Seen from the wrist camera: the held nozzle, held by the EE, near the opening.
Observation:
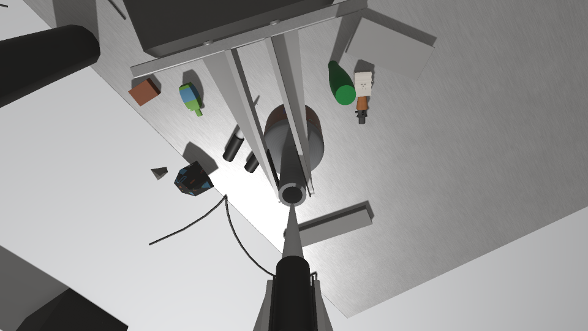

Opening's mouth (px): (292, 195)
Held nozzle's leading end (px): (292, 205)
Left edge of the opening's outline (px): (282, 195)
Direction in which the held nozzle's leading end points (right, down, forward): [-0.01, -0.45, 0.89]
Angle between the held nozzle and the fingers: 4.2°
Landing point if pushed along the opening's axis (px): (292, 203)
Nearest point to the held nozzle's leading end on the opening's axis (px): (292, 196)
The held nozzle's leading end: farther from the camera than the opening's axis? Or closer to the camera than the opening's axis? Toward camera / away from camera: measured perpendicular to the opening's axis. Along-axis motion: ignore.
Farther
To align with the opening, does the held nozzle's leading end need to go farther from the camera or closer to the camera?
Closer
